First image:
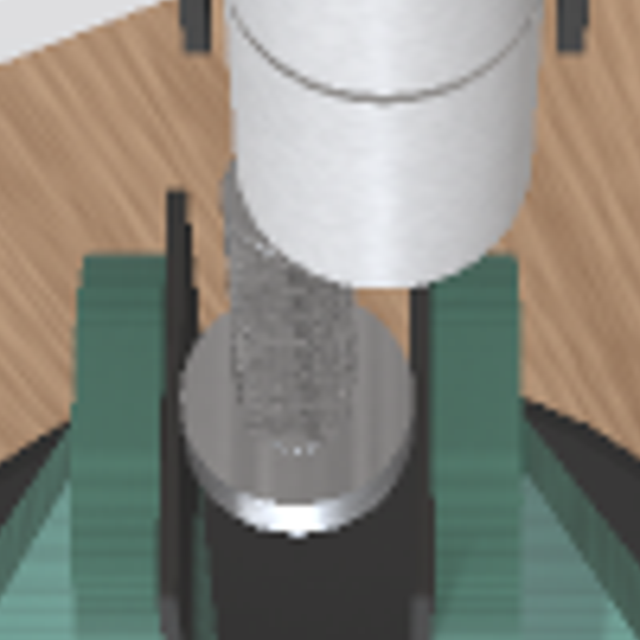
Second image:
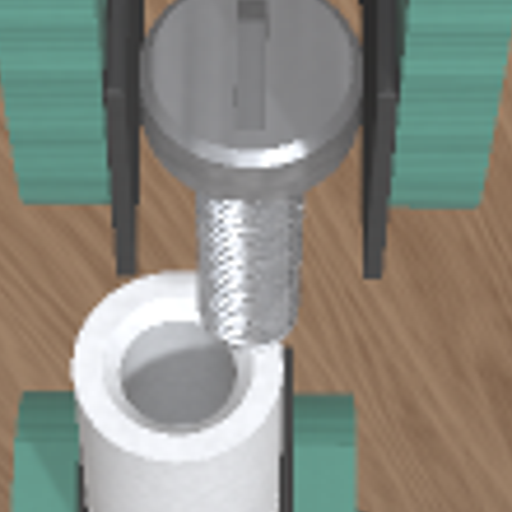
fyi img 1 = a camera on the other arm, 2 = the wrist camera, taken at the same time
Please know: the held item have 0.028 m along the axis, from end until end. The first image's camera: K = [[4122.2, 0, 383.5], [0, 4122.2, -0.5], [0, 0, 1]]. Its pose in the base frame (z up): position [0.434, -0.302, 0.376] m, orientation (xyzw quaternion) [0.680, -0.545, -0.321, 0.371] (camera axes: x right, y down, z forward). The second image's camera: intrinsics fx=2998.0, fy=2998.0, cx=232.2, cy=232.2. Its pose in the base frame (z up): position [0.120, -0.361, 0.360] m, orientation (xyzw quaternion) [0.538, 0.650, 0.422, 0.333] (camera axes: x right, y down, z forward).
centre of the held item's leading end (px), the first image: [287, 191]
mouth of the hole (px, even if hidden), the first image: [383, 153]
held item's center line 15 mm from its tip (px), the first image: [293, 328]
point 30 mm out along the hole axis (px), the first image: [383, 422]
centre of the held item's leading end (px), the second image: [249, 309]
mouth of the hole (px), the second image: [177, 365]
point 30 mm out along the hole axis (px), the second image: [168, 111]
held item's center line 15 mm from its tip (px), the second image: [250, 184]
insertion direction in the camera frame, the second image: [0.00, 0.47, 0.88]
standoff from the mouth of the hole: 5.7 mm
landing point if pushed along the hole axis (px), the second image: [248, 352]
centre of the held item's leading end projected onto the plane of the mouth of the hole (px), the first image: [284, 133]
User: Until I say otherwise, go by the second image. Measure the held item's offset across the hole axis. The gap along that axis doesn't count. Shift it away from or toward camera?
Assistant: Toward
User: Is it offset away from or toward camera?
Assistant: Away
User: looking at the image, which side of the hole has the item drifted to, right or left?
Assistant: right
